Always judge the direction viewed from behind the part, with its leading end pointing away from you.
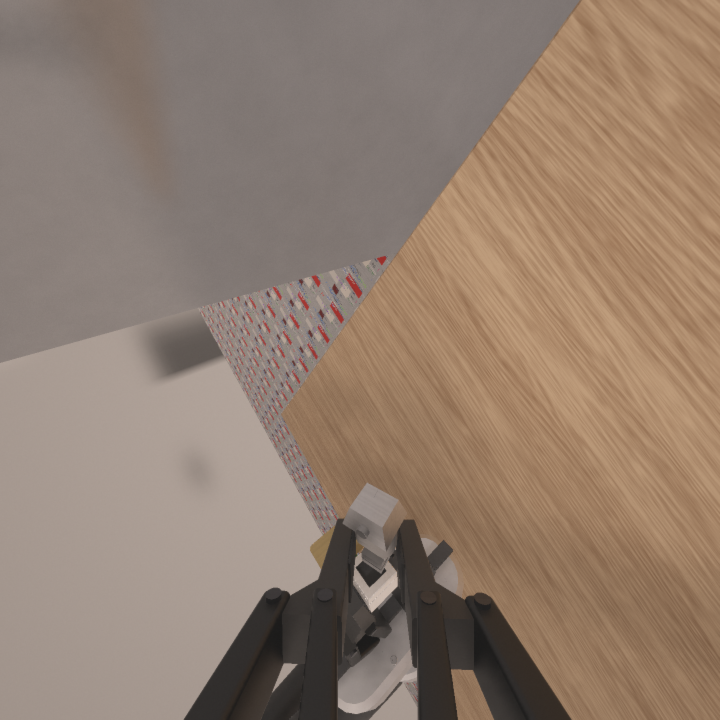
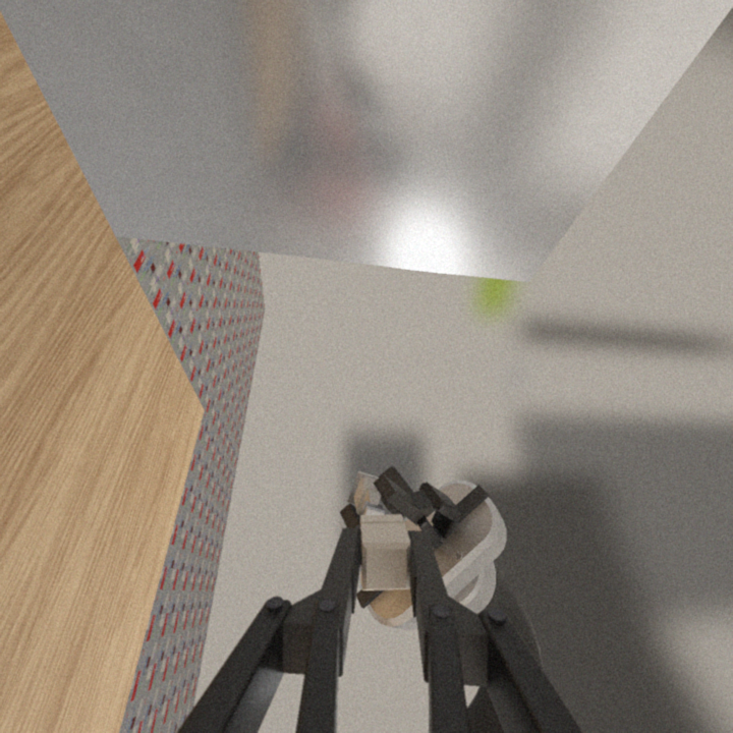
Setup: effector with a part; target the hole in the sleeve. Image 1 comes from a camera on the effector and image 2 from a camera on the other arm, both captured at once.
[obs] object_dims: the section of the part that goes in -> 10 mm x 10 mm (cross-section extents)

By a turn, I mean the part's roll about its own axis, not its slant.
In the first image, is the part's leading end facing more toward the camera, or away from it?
Away
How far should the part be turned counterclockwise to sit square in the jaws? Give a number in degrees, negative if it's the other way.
32
